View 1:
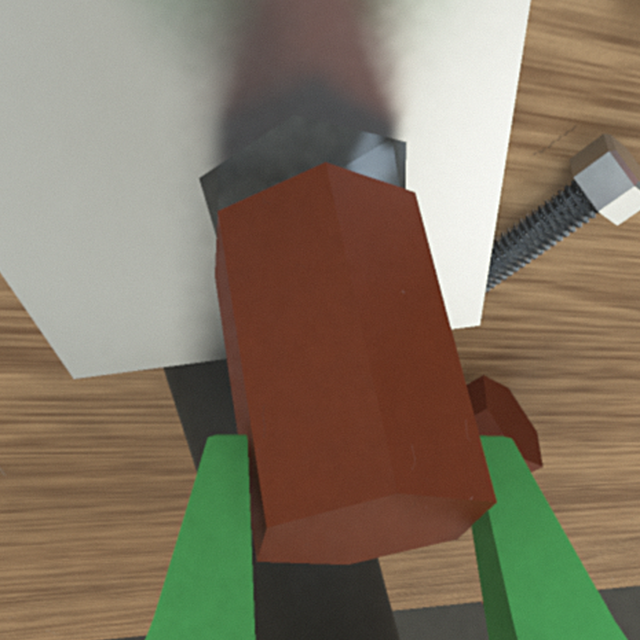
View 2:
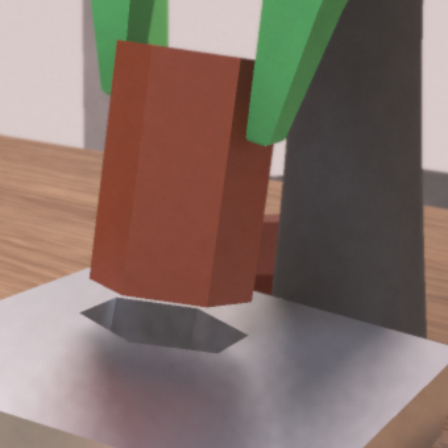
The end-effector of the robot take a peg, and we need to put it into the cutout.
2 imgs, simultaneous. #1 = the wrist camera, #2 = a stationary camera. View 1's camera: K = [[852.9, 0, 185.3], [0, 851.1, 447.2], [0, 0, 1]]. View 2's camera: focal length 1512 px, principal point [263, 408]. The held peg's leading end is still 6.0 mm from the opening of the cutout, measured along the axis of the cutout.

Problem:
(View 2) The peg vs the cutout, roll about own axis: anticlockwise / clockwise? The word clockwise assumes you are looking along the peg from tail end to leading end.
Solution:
clockwise
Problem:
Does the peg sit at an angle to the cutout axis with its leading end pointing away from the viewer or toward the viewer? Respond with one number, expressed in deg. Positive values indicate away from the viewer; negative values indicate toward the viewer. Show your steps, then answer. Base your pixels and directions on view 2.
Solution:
Leading end at [170, 290]
30 mm back along its center line: [193, 109]
If it were straight, that would be at [201, 112]
The difference has a component of 2.8 px away from the viewer
At about 0.9 px/mm, that's 2.8 / 0.9 = 3.1 mm
Its tail end leans asin(3.1 / 30) = 6° that way, so its leading end points toward the viewer
So: -6
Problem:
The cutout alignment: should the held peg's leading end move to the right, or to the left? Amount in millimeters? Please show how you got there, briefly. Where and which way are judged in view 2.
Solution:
Leading end at [170, 290], cutout at [164, 324]
Gap along the axis ≈ 6.0 mm
Pushed straight in, it lands at [164, 324]
Its miss has a component of 0.4 px to the left
Scale that way ≈ 5.95 px/mm
Offset = 0.4 / 5.95 = 0.1 mm
So: right, 0.1 mm
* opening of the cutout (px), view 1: [305, 200]
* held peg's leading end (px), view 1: [309, 236]
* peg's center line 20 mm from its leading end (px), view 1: [337, 377]
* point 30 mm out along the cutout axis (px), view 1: [326, 404]
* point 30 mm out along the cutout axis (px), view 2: [195, 149]
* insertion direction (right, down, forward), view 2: [-0.19, 0.93, 0.32]
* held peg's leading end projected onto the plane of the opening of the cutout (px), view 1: [305, 199]
